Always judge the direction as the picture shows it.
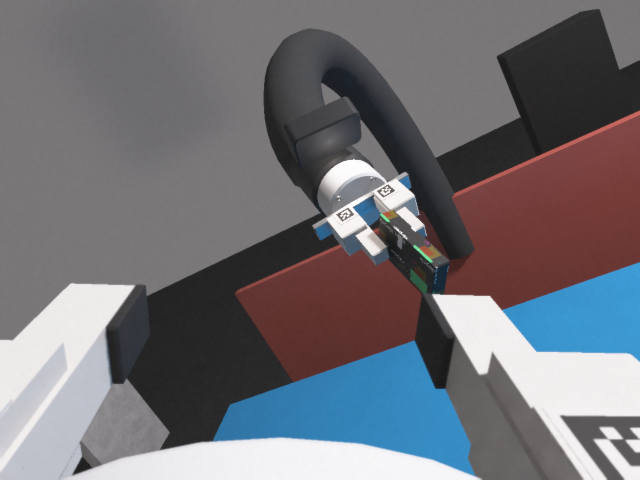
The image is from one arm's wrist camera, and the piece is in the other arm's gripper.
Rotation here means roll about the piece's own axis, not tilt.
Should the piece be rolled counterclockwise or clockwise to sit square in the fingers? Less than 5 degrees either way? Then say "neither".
counterclockwise

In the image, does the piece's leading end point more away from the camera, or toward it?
toward
